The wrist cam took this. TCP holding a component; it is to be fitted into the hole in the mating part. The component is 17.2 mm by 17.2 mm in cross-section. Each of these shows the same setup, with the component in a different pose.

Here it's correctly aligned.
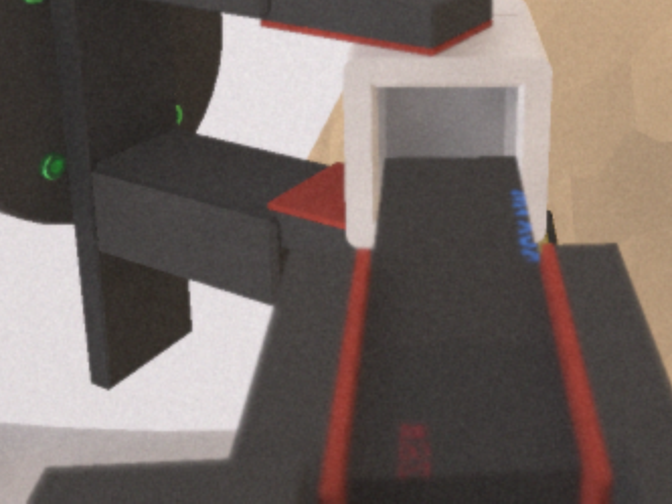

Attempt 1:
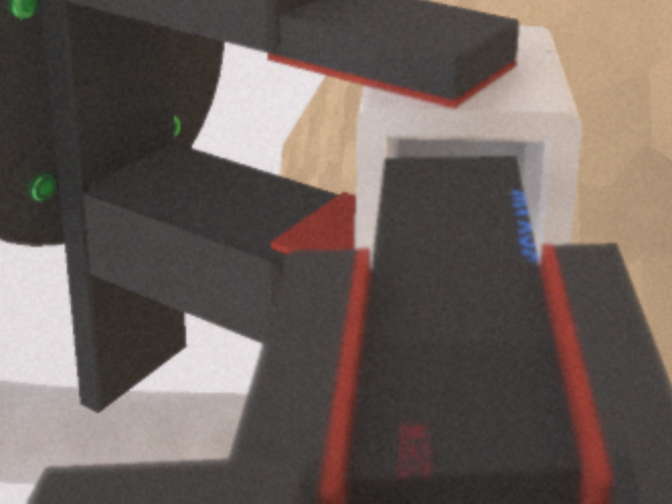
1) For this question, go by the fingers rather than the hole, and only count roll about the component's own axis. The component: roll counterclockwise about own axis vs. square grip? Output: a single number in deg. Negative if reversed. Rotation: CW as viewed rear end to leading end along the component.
0
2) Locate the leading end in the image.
[450, 216]
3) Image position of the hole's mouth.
[466, 210]
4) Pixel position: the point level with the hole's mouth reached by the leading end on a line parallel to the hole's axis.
[449, 184]

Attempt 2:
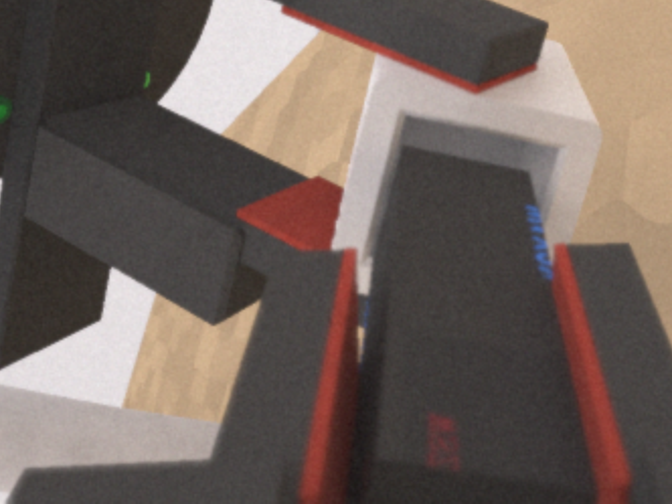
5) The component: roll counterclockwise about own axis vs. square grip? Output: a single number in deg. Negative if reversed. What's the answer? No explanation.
-14
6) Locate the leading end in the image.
[450, 216]
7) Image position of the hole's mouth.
[463, 206]
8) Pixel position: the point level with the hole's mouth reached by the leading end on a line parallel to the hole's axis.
[450, 210]

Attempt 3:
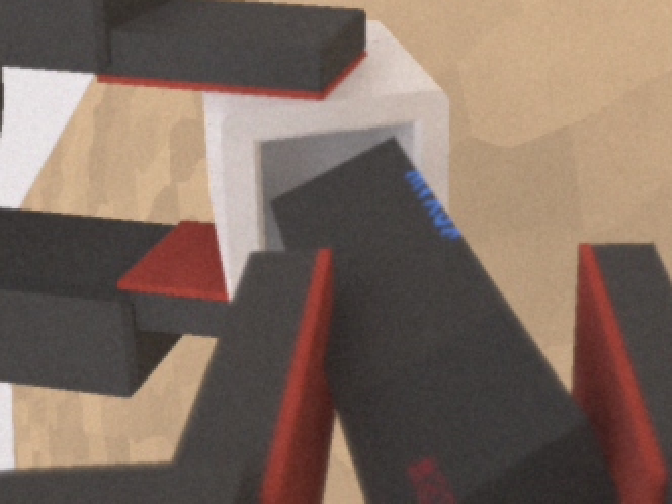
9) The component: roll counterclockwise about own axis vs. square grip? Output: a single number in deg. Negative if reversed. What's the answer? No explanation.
23
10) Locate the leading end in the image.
[359, 219]
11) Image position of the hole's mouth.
[342, 204]
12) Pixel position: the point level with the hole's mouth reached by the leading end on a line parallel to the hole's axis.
[343, 185]

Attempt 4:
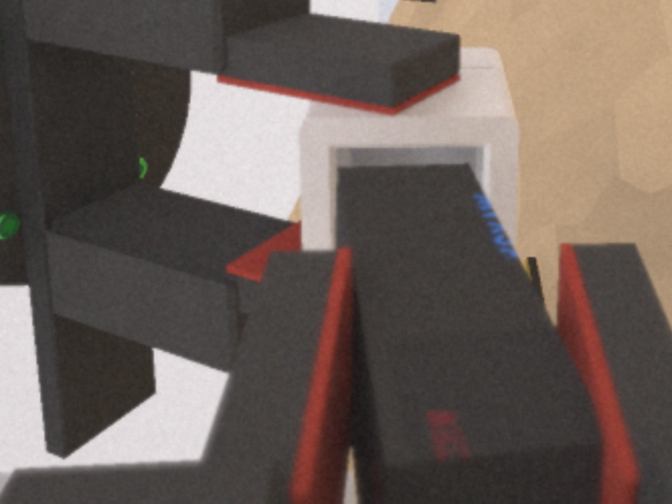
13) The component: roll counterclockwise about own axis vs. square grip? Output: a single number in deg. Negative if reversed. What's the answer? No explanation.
-3
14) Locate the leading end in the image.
[401, 226]
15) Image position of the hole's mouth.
[410, 217]
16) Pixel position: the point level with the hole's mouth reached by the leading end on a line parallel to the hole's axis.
[404, 186]

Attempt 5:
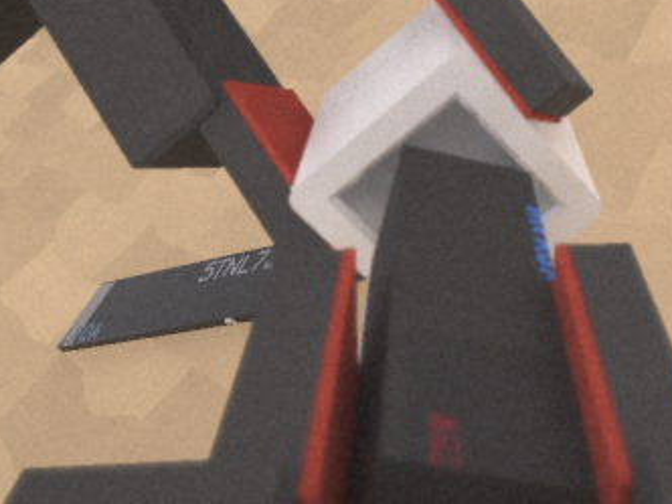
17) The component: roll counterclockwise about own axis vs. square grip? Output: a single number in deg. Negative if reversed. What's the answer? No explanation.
-14
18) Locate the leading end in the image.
[450, 216]
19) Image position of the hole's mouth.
[448, 204]
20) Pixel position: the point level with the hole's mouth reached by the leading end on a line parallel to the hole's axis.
[450, 205]

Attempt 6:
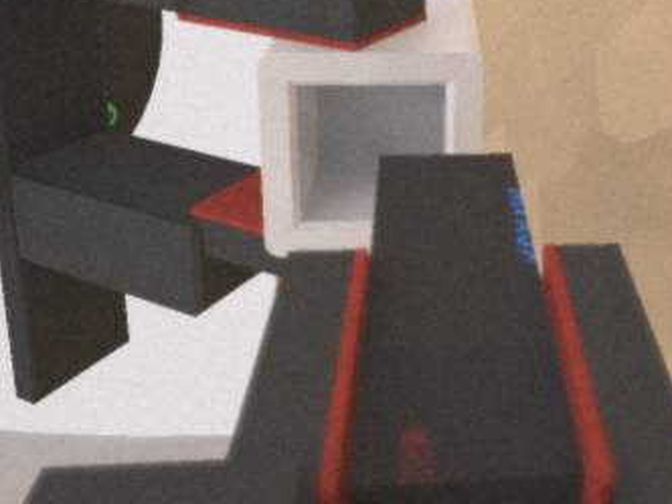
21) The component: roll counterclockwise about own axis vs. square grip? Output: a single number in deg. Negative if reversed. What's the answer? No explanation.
0
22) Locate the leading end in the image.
[445, 213]
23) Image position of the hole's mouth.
[372, 156]
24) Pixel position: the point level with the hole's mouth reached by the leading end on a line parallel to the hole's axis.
[444, 173]

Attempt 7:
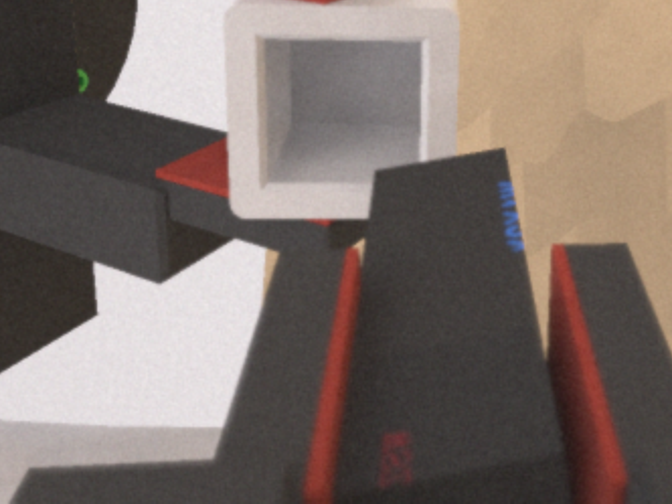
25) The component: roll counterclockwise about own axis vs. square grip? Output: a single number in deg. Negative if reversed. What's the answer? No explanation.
10
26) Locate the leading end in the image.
[451, 217]
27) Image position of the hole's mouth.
[343, 115]
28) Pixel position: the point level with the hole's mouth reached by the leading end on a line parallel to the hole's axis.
[449, 184]
